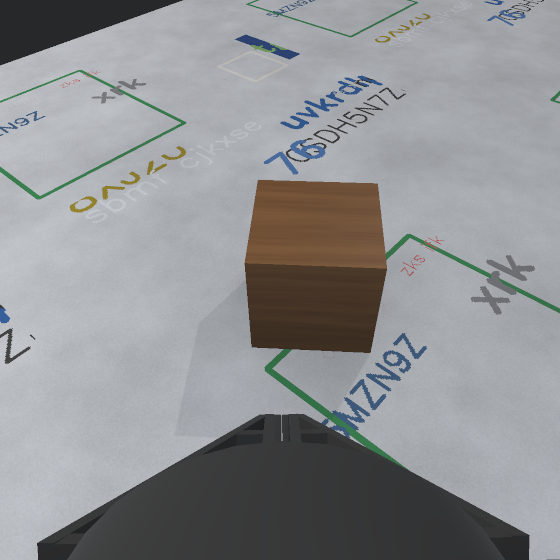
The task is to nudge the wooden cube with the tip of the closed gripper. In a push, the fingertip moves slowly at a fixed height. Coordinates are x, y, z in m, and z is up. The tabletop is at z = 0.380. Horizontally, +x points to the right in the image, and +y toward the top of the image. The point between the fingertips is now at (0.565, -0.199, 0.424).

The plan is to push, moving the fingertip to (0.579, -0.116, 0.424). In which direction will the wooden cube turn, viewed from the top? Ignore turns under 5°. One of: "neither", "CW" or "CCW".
neither
